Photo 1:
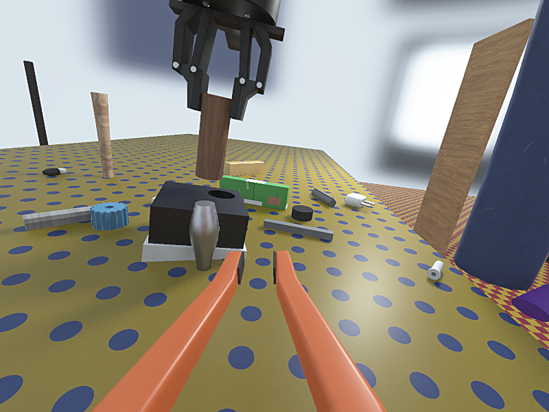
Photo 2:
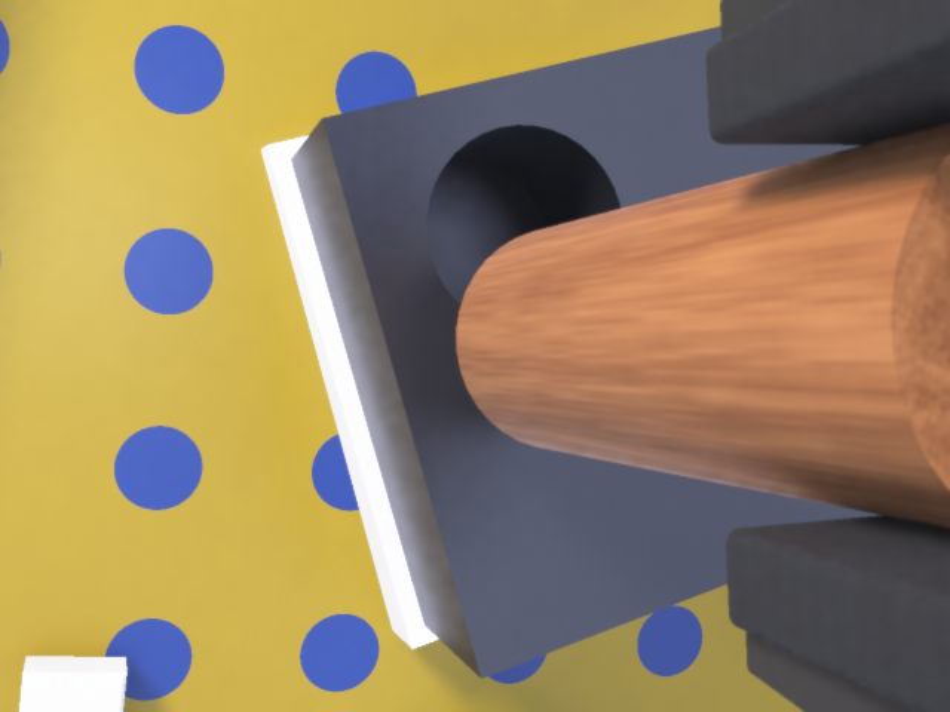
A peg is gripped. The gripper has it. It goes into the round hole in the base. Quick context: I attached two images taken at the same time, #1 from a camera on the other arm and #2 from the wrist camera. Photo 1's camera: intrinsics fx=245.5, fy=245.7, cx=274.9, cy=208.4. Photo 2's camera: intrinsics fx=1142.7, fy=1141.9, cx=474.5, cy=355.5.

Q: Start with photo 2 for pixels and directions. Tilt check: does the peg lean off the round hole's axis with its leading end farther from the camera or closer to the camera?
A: Closer

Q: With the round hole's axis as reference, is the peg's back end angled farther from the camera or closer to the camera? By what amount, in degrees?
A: Farther, 3 deg

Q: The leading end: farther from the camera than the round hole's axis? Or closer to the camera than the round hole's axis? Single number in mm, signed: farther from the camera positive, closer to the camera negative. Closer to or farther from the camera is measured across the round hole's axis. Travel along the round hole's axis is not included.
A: -4.2

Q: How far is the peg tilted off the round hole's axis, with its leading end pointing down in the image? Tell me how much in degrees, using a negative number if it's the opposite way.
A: -1
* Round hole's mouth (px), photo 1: [221, 194]
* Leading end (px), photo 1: [209, 176]
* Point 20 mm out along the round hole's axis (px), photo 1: [224, 175]
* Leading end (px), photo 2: [560, 339]
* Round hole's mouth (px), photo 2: [527, 228]
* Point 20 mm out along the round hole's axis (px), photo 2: [581, 211]
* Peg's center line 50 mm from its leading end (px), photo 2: [804, 331]
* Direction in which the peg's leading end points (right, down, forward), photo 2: [-0.34, 0.00, 0.94]
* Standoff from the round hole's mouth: 16.1 mm
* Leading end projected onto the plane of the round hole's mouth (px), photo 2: [519, 340]
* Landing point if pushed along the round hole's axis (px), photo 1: [207, 190]

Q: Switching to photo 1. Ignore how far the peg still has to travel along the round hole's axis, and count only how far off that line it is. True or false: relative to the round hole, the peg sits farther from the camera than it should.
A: True
